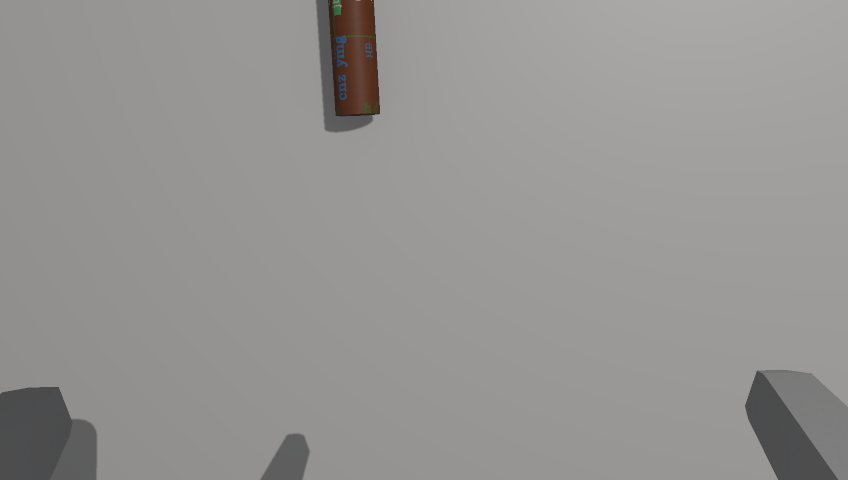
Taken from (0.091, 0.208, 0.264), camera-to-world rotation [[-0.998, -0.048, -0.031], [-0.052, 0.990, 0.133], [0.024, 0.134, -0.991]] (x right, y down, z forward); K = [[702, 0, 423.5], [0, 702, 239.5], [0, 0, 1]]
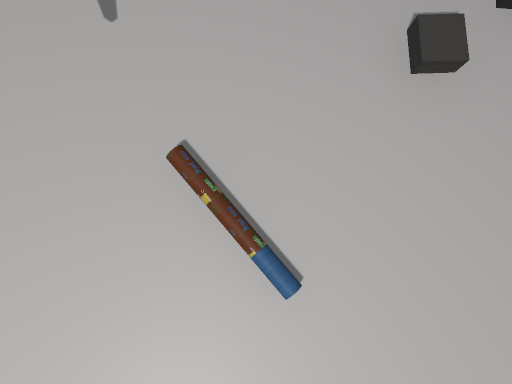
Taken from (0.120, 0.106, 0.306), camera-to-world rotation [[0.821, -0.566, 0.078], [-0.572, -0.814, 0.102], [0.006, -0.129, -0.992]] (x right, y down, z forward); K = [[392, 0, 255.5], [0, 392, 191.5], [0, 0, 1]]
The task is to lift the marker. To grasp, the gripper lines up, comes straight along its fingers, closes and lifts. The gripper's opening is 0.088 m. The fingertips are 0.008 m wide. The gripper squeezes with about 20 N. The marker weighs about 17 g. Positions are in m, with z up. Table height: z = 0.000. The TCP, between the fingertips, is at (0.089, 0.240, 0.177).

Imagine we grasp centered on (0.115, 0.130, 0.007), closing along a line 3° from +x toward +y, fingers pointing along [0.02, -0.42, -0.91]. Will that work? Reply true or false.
true
